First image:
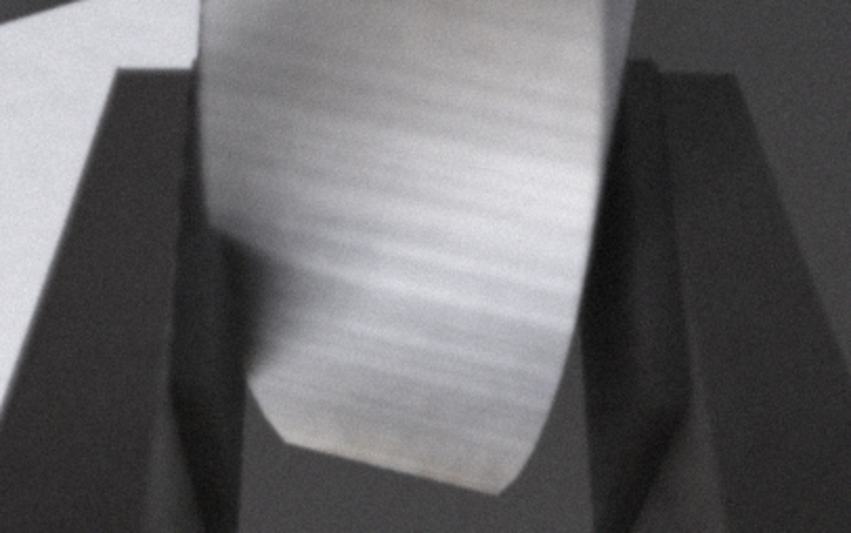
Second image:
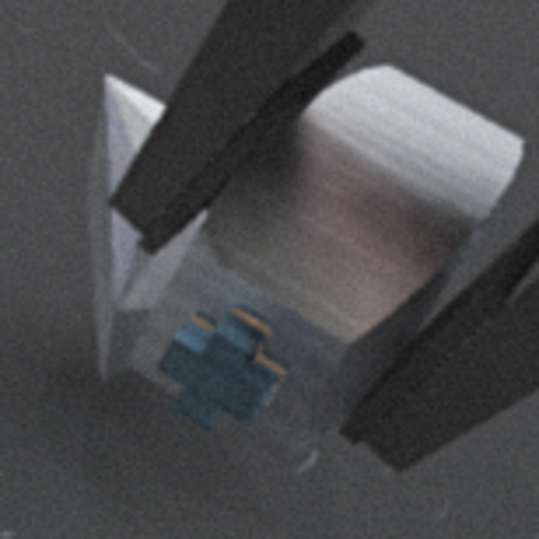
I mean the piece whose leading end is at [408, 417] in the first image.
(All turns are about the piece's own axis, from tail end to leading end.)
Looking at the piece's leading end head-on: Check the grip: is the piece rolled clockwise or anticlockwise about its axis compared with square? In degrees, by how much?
Anticlockwise, 13.5°
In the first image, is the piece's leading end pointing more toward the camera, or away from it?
Away
